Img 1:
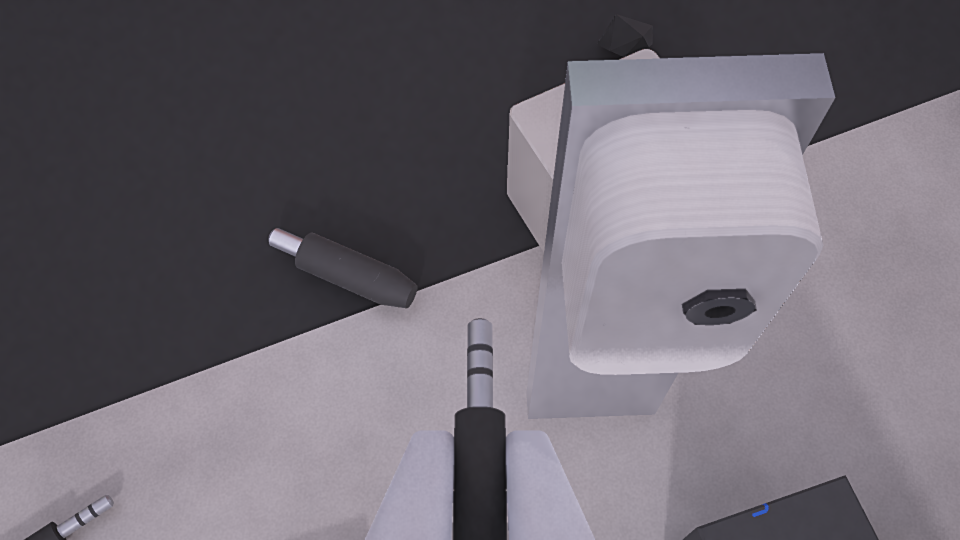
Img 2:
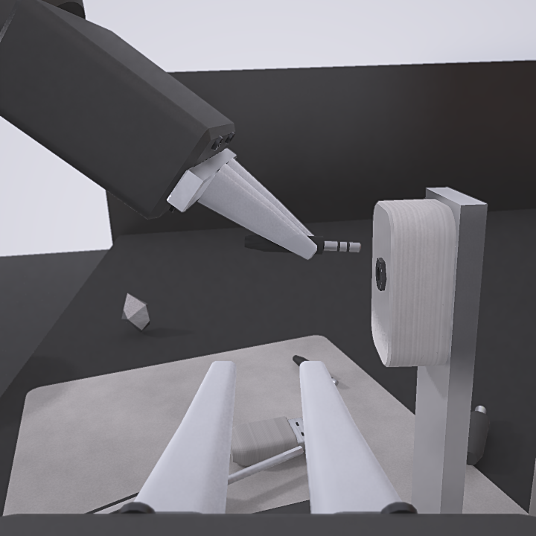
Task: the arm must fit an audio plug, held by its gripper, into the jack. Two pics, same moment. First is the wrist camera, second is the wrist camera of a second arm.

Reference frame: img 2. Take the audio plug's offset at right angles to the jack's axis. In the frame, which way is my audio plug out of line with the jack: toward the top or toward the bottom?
top
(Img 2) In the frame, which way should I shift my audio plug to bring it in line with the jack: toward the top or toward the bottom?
bottom
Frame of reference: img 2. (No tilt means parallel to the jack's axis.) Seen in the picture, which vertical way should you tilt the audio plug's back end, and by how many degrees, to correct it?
Down, 5°
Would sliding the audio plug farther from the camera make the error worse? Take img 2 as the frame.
Yes
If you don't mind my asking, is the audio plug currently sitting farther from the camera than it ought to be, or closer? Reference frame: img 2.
farther
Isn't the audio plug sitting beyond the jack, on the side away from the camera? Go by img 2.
Yes
